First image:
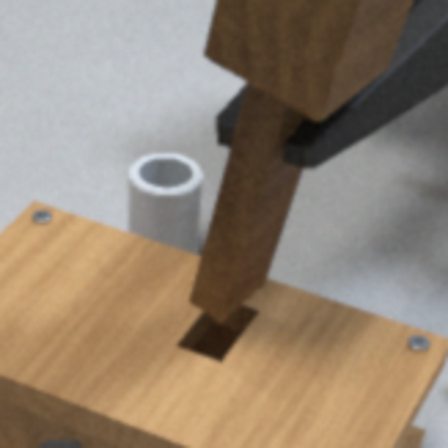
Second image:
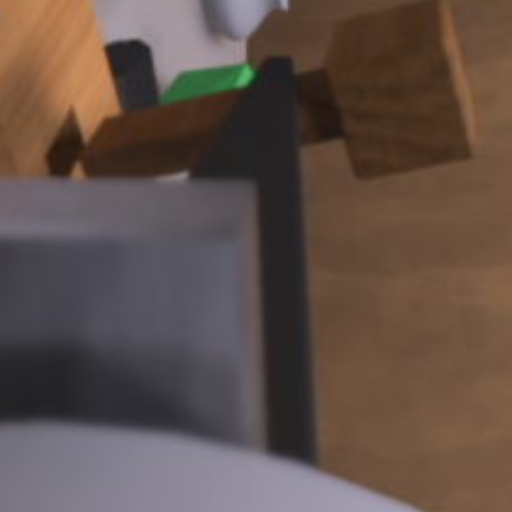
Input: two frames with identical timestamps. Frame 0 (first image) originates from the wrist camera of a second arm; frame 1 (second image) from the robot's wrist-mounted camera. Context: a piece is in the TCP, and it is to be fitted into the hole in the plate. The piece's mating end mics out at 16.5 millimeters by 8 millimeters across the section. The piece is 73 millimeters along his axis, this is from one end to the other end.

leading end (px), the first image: [227, 293]
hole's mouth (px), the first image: [218, 328]
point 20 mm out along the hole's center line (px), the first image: [226, 246]
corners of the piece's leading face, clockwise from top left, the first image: [188, 303], [233, 265], [264, 284], [220, 323]
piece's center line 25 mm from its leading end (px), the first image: [257, 192]
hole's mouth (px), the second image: [65, 150]
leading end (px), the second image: [97, 154]
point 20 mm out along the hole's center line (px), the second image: [163, 143]
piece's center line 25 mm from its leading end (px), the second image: [215, 127]
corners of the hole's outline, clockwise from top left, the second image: [72, 103], [85, 144], [58, 200], [44, 157]
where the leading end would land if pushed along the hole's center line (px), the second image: [62, 156]
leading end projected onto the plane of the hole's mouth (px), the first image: [224, 321]
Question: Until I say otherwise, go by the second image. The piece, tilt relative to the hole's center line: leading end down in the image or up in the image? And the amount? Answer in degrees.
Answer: 8 degrees down
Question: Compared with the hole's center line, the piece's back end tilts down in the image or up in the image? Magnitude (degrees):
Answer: 8 degrees up
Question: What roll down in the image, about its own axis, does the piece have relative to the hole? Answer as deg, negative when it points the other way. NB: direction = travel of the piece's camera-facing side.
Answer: -8
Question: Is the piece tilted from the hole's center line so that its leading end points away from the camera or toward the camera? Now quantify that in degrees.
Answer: 5 degrees away
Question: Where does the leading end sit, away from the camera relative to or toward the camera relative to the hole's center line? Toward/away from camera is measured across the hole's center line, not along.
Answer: toward
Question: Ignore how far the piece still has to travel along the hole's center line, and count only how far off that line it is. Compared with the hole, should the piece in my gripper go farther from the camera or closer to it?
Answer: It should go farther from the camera.
